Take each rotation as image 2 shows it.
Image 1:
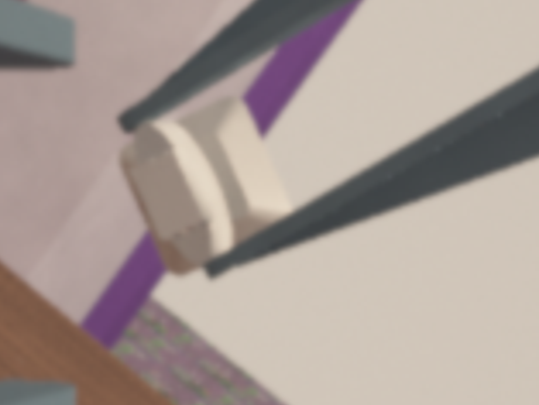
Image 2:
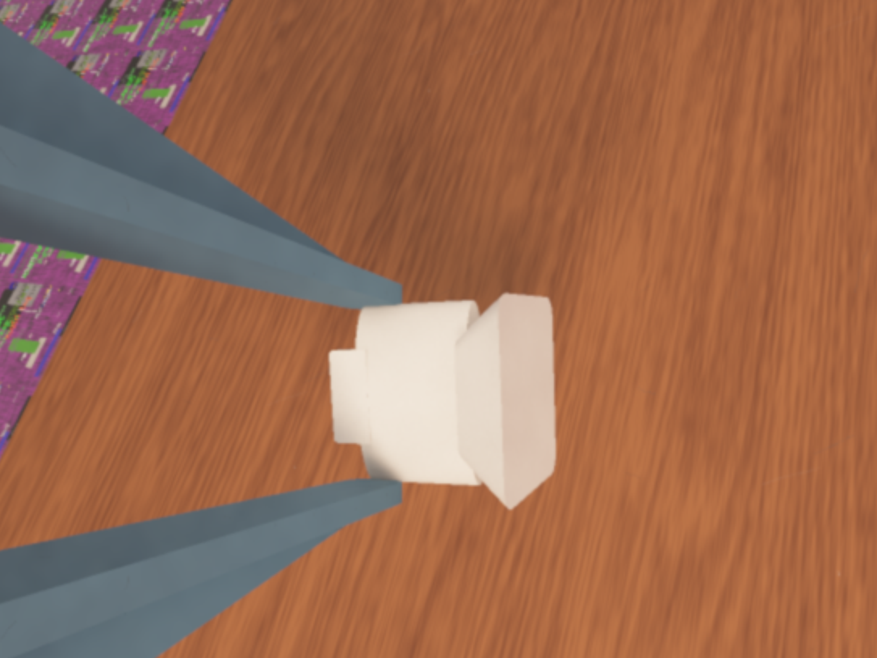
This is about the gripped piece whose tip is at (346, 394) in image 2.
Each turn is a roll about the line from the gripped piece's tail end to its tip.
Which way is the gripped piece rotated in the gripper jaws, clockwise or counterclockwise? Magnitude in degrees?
6 degrees counterclockwise
